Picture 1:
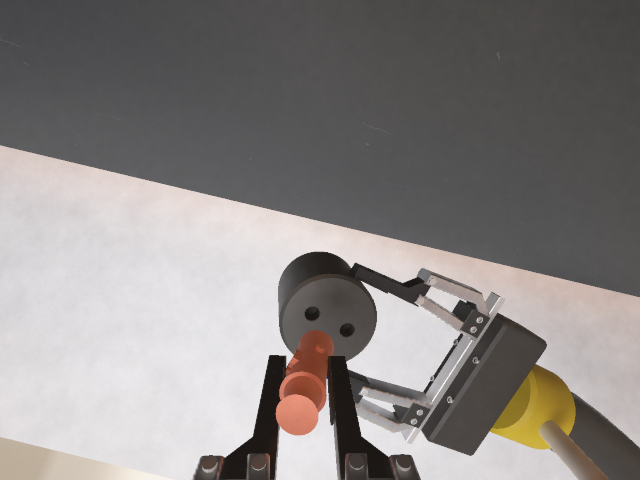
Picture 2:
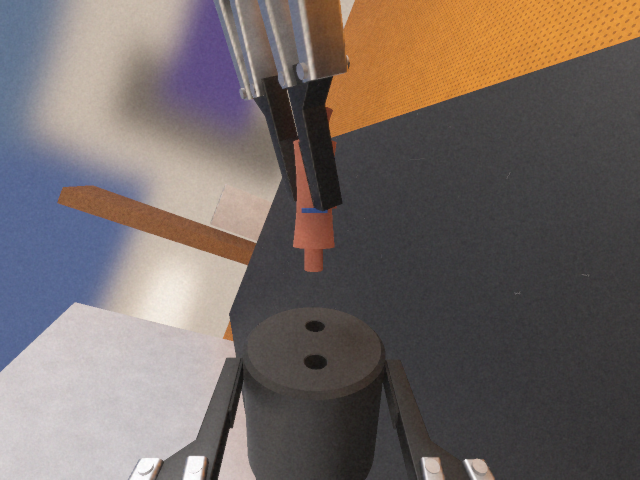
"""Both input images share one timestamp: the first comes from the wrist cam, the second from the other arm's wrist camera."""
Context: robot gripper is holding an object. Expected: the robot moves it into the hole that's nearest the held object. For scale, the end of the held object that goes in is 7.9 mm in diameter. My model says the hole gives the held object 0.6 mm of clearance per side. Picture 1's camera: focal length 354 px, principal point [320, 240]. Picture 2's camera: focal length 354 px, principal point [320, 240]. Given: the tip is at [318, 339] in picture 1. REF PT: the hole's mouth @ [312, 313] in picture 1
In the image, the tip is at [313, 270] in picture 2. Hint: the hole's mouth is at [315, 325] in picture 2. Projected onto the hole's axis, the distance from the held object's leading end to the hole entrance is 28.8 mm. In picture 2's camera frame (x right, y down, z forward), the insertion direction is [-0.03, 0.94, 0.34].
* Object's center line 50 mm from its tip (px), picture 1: [304, 388]
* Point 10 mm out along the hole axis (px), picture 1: [314, 321]
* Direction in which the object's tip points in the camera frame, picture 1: [0.10, -0.10, 0.99]
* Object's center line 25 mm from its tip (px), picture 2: [314, 212]
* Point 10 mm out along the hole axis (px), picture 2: [315, 306]
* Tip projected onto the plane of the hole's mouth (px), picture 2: [311, 326]
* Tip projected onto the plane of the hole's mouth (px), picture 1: [312, 316]
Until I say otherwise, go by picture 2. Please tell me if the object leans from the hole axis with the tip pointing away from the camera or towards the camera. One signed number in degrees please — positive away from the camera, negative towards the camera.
-15
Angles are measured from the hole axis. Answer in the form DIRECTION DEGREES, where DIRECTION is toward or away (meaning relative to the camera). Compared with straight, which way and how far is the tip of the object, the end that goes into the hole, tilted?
toward 15
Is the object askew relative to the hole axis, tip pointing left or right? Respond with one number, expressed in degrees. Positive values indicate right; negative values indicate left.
1
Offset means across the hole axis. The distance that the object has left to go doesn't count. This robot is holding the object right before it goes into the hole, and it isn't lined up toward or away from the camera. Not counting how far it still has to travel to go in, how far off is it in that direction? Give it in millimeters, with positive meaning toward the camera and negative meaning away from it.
+1 mm
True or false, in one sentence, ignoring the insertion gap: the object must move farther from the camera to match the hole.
True, it must move farther from the camera.
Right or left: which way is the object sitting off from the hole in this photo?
left
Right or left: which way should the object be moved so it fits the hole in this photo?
right
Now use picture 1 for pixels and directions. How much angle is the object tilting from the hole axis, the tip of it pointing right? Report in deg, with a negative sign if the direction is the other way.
11
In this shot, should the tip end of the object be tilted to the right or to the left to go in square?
It should be tilted to the left.
